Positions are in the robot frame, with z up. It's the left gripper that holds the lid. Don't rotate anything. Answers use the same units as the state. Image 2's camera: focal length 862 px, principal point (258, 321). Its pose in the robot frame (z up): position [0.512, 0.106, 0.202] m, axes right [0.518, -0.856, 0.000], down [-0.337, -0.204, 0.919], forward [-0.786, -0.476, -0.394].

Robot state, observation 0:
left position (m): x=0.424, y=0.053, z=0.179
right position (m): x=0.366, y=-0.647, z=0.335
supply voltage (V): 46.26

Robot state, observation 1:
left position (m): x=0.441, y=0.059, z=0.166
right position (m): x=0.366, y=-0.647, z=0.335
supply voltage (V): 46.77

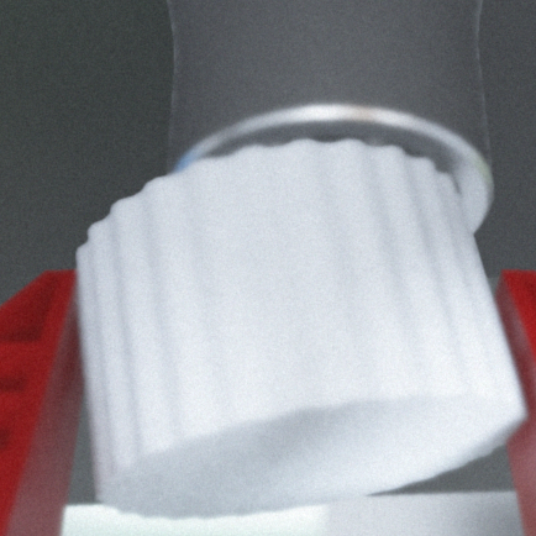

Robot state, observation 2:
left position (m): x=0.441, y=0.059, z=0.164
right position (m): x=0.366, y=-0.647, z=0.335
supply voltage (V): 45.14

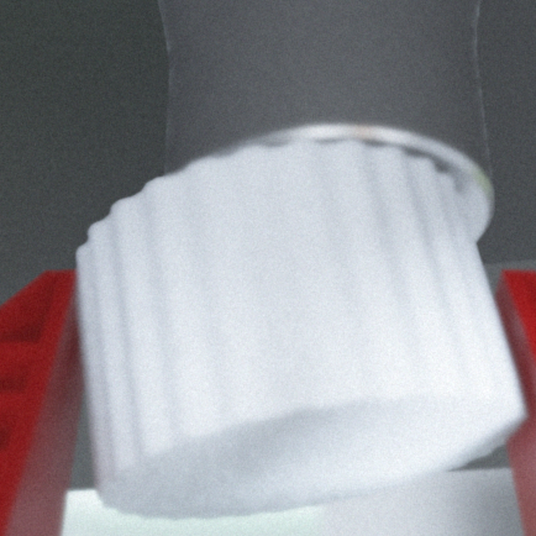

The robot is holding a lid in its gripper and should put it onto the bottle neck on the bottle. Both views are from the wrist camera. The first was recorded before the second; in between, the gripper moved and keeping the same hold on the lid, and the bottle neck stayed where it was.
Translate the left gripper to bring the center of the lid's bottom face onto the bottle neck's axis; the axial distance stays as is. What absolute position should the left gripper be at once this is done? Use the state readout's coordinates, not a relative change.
x=0.444, y=0.053, z=0.164
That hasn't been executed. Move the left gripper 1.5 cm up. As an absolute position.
x=0.441, y=0.059, z=0.179
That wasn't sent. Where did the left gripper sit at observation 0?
x=0.424, y=0.053, z=0.179
